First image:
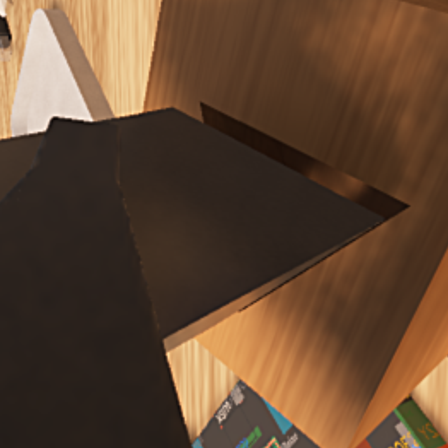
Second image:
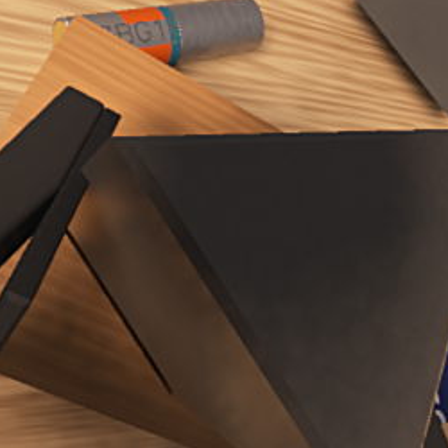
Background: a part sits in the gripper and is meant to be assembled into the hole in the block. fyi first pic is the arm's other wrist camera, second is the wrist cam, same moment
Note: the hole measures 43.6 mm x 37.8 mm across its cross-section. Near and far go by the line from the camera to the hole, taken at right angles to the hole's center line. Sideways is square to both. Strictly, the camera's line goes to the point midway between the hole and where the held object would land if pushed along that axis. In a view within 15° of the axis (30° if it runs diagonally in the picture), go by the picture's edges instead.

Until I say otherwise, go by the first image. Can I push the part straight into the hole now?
Yes. It's lined up and straight, so guide it straight in.
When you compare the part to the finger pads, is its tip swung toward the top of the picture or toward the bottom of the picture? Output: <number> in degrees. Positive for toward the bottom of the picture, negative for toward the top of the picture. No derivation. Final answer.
0
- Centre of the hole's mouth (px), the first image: [271, 208]
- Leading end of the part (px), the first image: [249, 217]
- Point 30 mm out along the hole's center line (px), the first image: [152, 256]
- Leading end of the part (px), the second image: [172, 260]
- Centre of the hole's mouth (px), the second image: [164, 260]
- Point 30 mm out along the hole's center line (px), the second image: [209, 261]
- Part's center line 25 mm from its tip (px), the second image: [212, 261]
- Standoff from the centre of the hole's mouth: 7 mm
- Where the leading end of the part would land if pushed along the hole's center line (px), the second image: [164, 260]
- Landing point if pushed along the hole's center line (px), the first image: [271, 208]
